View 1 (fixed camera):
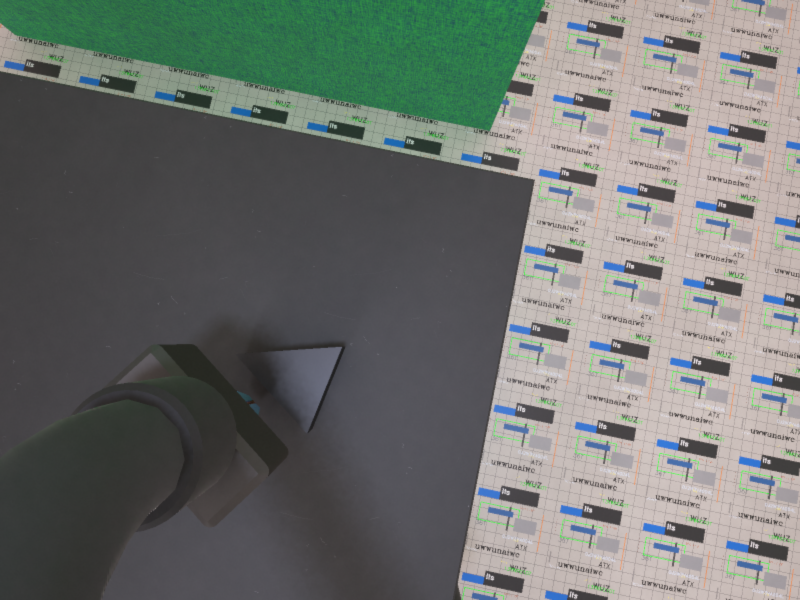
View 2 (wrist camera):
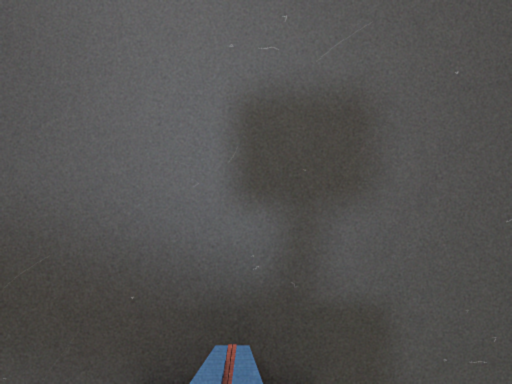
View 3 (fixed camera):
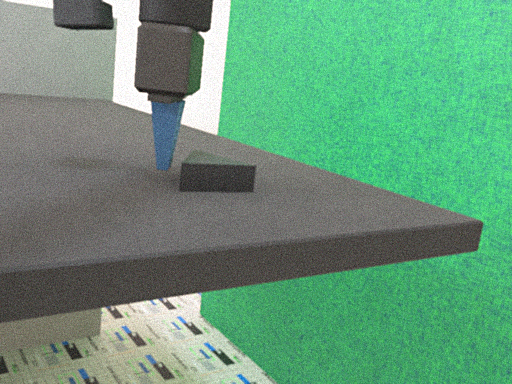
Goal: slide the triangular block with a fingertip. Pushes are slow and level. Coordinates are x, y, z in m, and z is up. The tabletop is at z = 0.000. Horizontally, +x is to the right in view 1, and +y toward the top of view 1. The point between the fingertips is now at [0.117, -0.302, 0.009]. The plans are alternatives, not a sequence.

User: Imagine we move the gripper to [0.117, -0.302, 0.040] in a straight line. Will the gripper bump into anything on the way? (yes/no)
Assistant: no

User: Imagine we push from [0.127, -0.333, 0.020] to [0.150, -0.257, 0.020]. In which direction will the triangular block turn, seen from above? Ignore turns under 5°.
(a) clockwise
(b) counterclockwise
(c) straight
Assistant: a

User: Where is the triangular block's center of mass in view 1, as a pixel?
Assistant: [297, 376]

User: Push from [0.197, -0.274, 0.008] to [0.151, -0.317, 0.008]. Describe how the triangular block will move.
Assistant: It slides, and turns clockwise by about 20° (seen from above).

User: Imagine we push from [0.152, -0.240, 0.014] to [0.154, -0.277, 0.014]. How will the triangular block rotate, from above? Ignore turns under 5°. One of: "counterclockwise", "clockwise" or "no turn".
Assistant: no turn

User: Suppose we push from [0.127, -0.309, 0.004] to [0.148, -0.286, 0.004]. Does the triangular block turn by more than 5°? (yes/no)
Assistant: no
